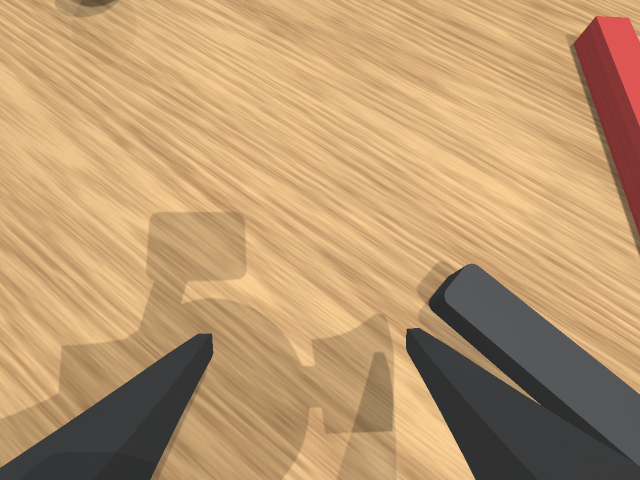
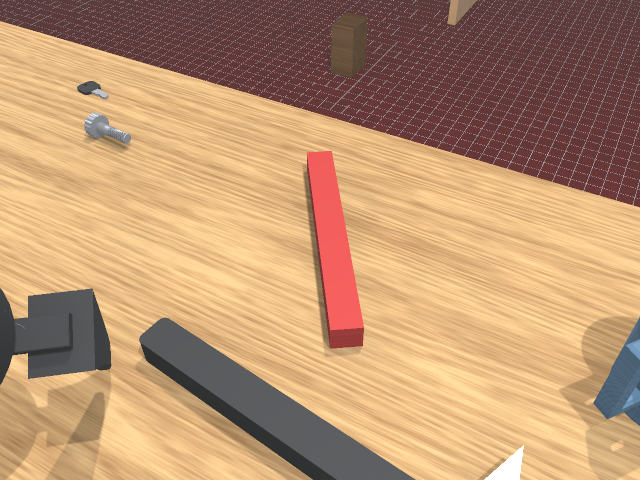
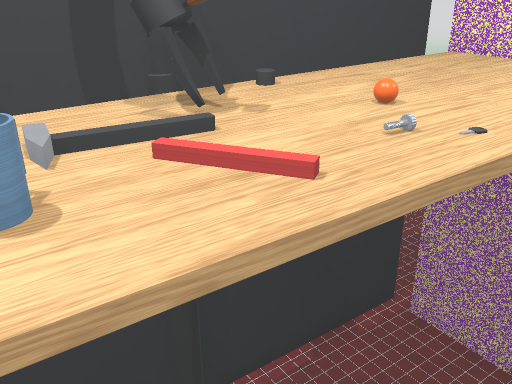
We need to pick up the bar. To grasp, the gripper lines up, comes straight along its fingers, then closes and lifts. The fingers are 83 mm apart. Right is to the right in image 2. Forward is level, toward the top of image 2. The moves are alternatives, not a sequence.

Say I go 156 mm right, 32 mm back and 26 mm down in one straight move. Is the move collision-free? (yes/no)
no

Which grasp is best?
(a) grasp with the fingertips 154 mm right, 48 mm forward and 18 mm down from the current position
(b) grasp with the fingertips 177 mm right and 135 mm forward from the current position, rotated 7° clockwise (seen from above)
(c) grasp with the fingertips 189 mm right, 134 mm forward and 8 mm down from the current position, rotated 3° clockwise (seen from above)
(c)

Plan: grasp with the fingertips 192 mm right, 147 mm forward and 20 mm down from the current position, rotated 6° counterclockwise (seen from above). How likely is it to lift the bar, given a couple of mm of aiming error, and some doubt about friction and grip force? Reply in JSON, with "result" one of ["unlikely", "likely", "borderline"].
{"result": "likely"}

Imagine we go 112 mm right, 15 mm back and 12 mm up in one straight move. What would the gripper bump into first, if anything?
Nothing

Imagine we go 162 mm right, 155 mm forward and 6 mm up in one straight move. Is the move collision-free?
Yes.

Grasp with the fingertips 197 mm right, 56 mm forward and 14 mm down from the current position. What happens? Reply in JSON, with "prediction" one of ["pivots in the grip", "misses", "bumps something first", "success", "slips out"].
{"prediction": "success"}

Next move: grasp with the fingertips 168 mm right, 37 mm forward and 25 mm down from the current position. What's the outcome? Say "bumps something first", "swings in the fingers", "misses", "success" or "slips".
bumps something first

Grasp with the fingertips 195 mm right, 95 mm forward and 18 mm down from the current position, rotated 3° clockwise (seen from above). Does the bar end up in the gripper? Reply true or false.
true

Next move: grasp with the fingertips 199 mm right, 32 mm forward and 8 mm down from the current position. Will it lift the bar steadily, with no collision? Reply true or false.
false

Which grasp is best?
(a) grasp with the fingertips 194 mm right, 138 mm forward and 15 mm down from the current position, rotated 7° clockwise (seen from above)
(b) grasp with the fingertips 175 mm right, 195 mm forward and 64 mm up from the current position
(a)
